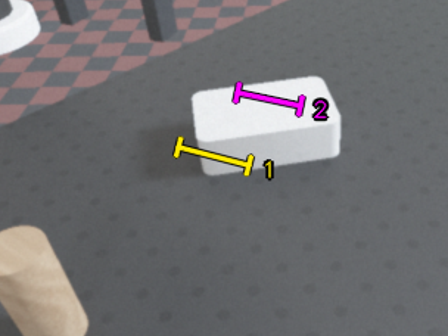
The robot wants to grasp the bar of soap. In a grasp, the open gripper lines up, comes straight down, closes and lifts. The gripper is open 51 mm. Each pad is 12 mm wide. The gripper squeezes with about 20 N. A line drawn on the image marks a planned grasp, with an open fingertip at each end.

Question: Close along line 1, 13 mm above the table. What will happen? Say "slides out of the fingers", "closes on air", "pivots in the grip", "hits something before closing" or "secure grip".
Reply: slides out of the fingers
